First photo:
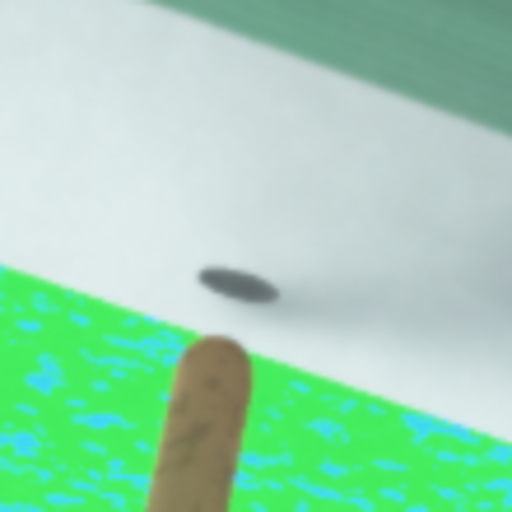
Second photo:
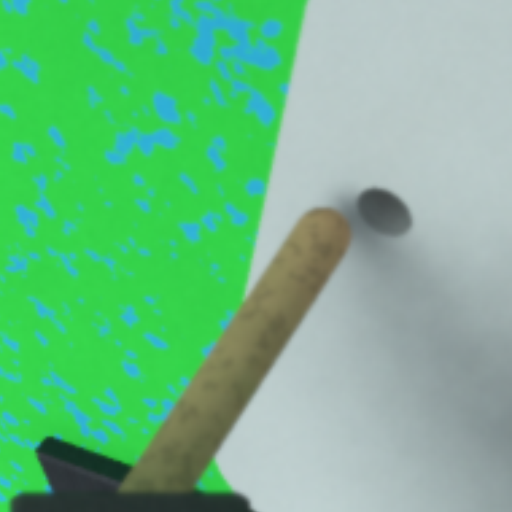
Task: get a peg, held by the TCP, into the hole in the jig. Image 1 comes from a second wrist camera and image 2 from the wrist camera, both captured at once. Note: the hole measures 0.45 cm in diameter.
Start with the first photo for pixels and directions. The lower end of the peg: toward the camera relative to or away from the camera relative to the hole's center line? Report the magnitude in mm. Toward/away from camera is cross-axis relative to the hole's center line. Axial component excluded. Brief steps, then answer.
The first photo: leading end at (222, 338), hole at (238, 285)
The second photo: leading end at (335, 216), hole at (384, 212)
Let g be the gap along the axis, d the offset away from the first photo's camera, and s the offset to the right in the first photo
s ≈ -0.1 mm
In the first photo it looks 2.8 mm out along the axis: 0.95 g + 0.32 d = 2.8
In the second photo it looks -2.7 mm across the axis (right is positive): -0.89 d + 0.46 s = -2.7
Solving: g = 1.9 mm, d = 3.0 mm
=> 3.0 mm away
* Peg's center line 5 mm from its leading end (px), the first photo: (203, 432)
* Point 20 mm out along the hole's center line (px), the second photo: (244, 404)
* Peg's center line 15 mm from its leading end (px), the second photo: (237, 365)
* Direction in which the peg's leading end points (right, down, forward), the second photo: [0.51, -0.78, 0.36]
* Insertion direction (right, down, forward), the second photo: [0.55, -0.75, 0.37]
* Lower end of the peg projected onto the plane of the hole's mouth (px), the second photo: (347, 199)
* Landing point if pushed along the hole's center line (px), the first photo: (231, 303)
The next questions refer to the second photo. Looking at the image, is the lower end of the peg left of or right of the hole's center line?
Left
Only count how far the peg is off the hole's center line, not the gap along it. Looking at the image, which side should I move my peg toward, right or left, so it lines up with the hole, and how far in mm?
Right, 2.7 mm
